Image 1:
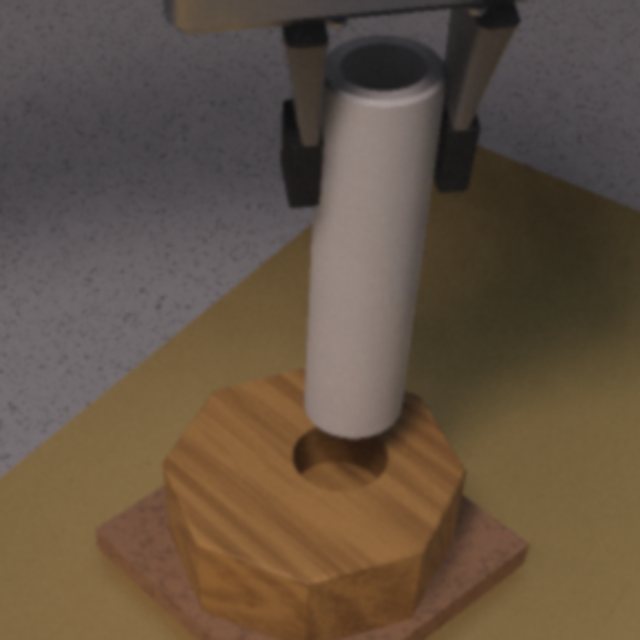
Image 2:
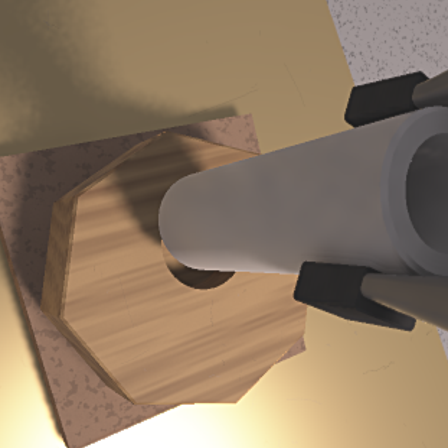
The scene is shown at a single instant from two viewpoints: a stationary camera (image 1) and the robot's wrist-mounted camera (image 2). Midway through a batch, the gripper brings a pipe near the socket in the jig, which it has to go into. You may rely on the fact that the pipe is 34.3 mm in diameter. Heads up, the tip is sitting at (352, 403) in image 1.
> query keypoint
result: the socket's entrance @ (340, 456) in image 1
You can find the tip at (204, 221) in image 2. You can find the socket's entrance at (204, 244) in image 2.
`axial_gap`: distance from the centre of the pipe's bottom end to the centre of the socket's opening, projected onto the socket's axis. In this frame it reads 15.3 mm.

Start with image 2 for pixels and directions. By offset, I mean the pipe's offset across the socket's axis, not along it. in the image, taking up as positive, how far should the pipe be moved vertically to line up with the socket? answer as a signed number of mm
-8.4 mm
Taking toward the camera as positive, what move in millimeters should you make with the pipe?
-6.5 mm
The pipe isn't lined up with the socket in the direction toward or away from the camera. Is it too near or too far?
Too near
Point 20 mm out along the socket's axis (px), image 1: (343, 412)
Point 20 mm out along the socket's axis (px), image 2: (228, 243)
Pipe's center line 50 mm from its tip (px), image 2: (278, 213)
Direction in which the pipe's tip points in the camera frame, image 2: [-0.54, -0.01, 0.84]
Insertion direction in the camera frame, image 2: [-0.54, -0.02, 0.84]
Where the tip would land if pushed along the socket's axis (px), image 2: (187, 223)
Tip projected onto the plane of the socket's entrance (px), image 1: (350, 436)
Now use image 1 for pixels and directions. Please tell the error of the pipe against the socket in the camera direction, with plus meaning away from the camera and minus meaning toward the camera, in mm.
+10.2 mm
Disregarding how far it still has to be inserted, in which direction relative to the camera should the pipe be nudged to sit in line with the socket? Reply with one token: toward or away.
toward
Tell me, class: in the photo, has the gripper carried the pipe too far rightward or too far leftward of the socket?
It has carried it too far rightward.
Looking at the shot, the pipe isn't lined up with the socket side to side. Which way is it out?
Right
